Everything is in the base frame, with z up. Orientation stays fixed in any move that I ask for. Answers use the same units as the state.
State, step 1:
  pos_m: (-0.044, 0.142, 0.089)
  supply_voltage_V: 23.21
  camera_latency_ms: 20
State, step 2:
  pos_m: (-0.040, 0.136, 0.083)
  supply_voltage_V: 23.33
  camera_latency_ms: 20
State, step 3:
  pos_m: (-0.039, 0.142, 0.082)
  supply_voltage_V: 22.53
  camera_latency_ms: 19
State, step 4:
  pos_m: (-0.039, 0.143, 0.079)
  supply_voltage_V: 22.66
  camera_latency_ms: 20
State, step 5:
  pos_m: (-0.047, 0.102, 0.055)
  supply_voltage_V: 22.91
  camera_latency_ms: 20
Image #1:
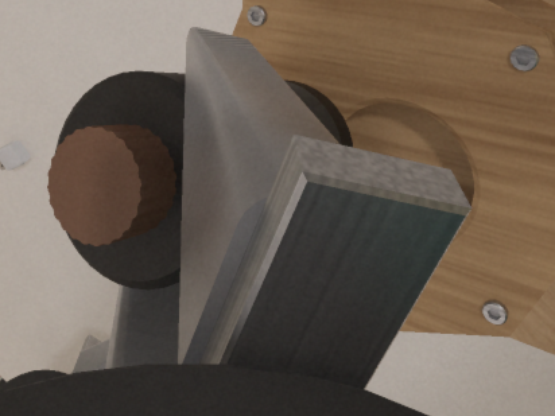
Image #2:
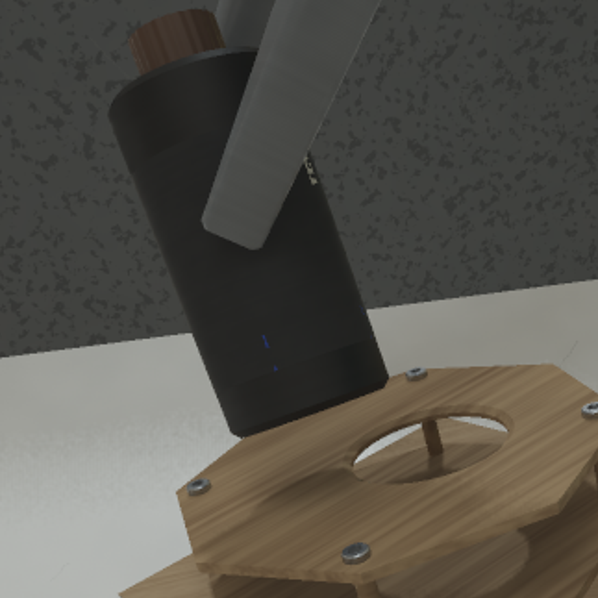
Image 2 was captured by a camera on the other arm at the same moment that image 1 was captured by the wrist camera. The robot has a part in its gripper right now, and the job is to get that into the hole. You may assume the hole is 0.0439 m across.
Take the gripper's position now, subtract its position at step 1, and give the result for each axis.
(-0.003, -0.040, -0.034)
